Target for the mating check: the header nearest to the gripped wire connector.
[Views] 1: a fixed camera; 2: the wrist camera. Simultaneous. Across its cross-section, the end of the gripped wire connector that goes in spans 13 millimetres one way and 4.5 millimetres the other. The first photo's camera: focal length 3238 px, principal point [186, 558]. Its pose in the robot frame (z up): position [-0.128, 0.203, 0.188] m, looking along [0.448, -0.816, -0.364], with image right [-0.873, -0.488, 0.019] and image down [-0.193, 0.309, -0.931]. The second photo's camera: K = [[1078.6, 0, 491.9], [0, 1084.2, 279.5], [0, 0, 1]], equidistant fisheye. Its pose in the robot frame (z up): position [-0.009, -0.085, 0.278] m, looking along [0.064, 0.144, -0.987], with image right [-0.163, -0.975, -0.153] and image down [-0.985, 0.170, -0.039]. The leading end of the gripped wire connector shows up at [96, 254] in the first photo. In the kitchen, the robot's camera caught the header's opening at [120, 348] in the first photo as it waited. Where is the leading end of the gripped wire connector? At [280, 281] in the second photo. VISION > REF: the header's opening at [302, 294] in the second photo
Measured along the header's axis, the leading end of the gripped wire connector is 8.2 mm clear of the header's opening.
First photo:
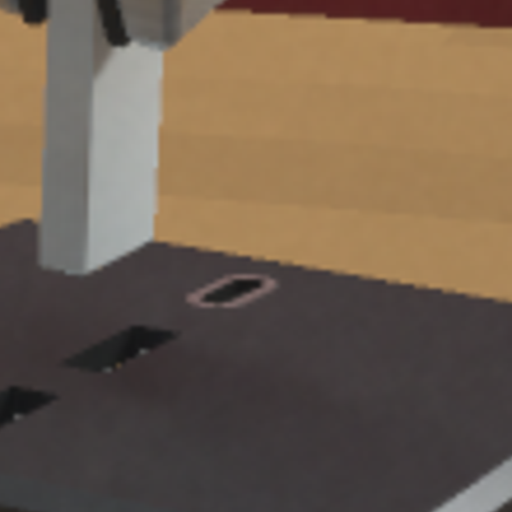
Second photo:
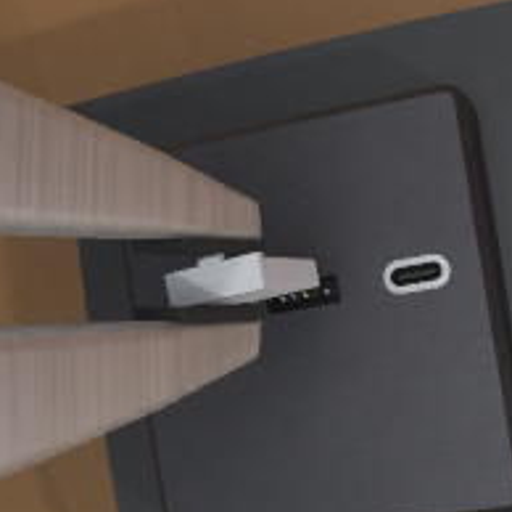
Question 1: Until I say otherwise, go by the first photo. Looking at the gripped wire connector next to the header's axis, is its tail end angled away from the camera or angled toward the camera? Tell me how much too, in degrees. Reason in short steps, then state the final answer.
Leading end at [96, 254]
10 mm back along its center line: [101, 140]
If it were straight, that would be at [98, 139]
The difference has a component of 0.6 px toward the camera
At about 2.91 px/mm, that's 0.6 / 2.91 = 0.2 mm
Its tail end leans asin(0.2 / 10) = 1° that way, so its leading end points away from the camera
=> Toward, 1°

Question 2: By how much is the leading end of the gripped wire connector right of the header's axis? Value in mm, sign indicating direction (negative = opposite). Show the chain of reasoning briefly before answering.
Leading end at [96, 254], header at [120, 348]
Gap along the axis ≈ 8.2 mm
Pushed straight in, it lands at [96, 346]
Its miss has a component of 24.4 px left
Scale that way ≈ 11.64 px/mm
Offset = 24.4 / 11.64 = 2.1 mm
=> -2.1

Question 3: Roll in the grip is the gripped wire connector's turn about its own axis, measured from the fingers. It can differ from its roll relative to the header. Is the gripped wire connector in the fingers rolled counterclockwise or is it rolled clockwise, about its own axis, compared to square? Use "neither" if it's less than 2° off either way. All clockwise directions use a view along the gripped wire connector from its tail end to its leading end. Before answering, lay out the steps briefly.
Across its leading end, its midline runs from [73, 250] to [120, 259]
Square in the fingers, that would run from [76, 248] to [117, 260]
So it's rolled about 12° counterclockwise
=> Counterclockwise

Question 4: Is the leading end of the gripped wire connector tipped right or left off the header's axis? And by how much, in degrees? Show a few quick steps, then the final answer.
Leading end at [96, 254]
10 mm back along its center line: [101, 140]
If it were straight, that would be at [98, 139]
The difference has a component of 3.9 px right
At about 11.92 px/mm, that's 3.9 / 11.92 = 0.3 mm
Its tail end leans asin(0.3 / 10) = 2° that way, so its leading end points left
=> Left, 2°

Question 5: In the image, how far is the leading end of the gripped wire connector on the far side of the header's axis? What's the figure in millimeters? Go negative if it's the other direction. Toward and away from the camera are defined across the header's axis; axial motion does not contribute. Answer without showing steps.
0.6
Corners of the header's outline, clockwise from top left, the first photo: [55, 364], [134, 324], [183, 333], [105, 374]
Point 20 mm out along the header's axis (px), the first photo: [123, 120]
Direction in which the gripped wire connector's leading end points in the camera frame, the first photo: [-0.05, 0.92, 0.38]
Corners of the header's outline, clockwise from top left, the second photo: [263, 287], [336, 273], [341, 302], [268, 315]
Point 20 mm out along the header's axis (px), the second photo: [259, 291]
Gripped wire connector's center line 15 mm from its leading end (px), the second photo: [247, 281]
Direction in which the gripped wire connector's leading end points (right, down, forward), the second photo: [0.15, 0.00, 0.99]
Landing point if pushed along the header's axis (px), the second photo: [297, 282]
